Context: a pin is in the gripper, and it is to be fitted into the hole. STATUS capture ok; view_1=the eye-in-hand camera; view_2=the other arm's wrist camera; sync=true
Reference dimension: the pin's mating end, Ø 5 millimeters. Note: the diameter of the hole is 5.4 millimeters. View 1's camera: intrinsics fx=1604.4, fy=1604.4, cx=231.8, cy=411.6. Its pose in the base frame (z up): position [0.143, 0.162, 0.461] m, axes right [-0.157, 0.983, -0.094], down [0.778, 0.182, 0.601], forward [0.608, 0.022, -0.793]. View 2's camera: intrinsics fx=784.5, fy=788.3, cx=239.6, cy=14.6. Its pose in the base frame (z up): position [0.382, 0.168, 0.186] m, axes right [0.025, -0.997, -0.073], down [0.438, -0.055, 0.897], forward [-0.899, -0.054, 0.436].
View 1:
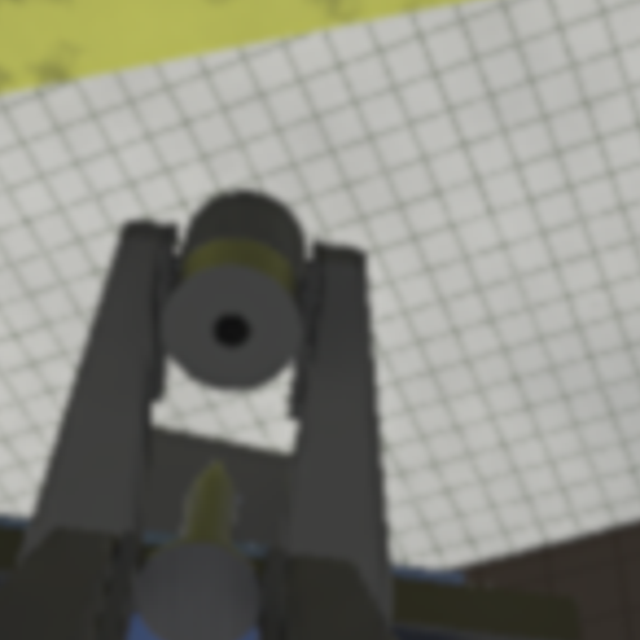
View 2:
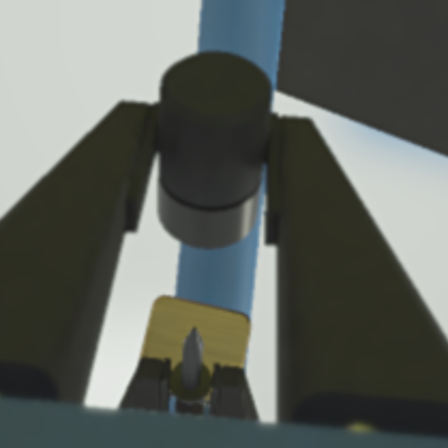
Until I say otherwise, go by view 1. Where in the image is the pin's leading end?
(217, 464)

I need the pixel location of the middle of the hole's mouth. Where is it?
(231, 330)

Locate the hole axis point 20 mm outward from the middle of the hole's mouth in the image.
(220, 399)

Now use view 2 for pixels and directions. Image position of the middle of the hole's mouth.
(207, 207)

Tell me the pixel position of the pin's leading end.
(194, 328)

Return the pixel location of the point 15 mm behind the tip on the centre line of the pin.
(192, 360)

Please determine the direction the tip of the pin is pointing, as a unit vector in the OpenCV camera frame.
[0.08, -0.78, -0.63]

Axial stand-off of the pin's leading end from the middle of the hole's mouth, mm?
55.0 mm

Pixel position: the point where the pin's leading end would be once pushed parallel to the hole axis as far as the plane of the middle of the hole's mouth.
(206, 163)

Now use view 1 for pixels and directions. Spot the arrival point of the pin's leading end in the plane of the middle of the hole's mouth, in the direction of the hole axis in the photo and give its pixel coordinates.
(249, 255)

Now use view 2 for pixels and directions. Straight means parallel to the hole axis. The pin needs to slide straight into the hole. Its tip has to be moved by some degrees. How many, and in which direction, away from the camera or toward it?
4 degrees, away from the camera.

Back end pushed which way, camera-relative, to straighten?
Toward the camera.

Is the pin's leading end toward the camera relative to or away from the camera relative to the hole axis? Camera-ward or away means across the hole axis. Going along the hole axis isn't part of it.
Away

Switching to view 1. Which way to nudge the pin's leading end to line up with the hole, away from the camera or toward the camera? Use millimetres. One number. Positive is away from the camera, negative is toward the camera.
11.2

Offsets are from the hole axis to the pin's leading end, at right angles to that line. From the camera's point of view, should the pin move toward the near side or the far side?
Toward the far side.

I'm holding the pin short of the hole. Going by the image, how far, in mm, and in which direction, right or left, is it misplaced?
0.8 mm, right

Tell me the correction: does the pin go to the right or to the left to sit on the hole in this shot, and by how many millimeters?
To the left, 0.8 millimeters
